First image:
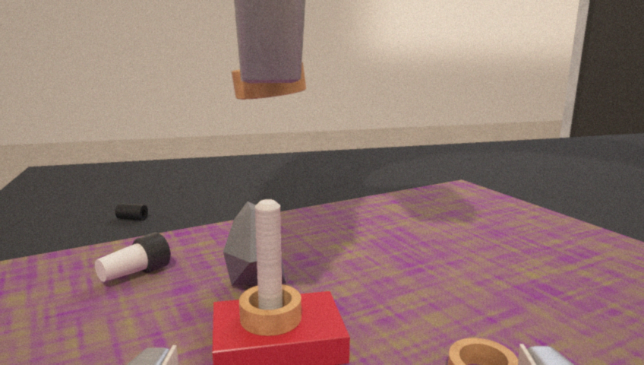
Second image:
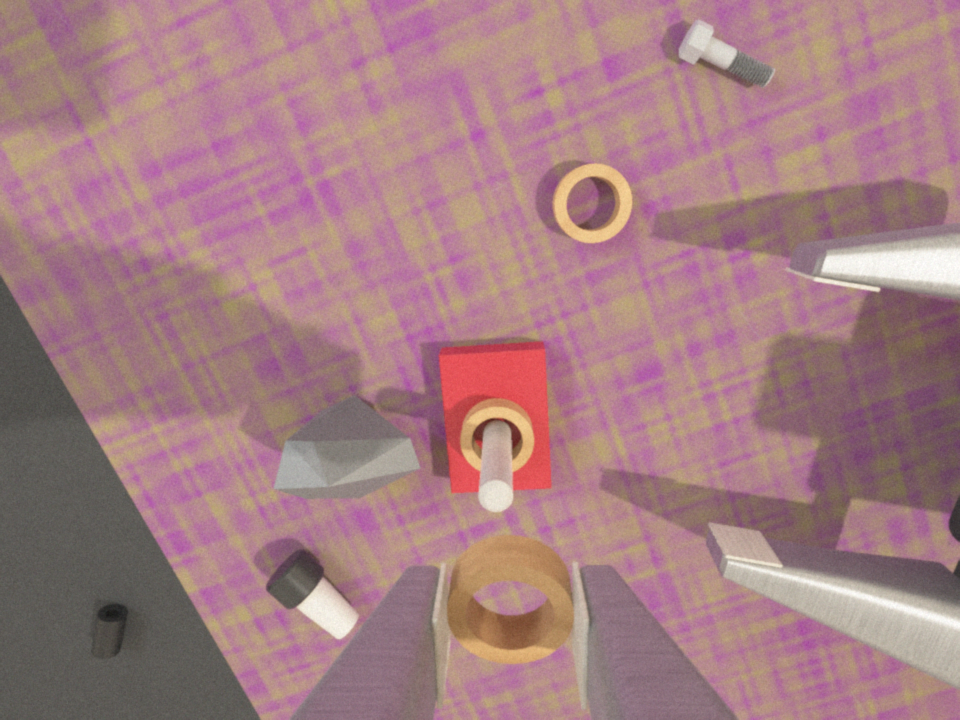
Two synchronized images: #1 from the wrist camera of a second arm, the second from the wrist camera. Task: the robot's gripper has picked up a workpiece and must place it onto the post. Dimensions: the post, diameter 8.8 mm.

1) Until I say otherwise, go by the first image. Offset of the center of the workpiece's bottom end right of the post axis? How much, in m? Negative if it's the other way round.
0.002

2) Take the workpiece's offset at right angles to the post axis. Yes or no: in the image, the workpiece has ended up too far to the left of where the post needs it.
No
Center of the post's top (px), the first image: (267, 202)
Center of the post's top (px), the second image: (495, 499)
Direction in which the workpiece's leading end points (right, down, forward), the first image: [0.12, 0.95, 0.28]
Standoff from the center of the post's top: 0.038 m

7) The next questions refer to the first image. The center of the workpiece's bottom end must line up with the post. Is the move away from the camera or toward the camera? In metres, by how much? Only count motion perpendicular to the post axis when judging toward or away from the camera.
0.003 m away
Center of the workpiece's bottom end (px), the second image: (510, 582)
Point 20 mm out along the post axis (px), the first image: (265, 146)

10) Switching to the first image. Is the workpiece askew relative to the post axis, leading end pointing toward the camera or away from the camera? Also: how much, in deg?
1° toward
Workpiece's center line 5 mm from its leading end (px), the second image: (510, 602)
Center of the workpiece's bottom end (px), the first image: (271, 93)
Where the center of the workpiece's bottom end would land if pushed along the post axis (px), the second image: (508, 491)
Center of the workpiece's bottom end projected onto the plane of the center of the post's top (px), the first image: (274, 204)
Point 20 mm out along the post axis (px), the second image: (494, 542)
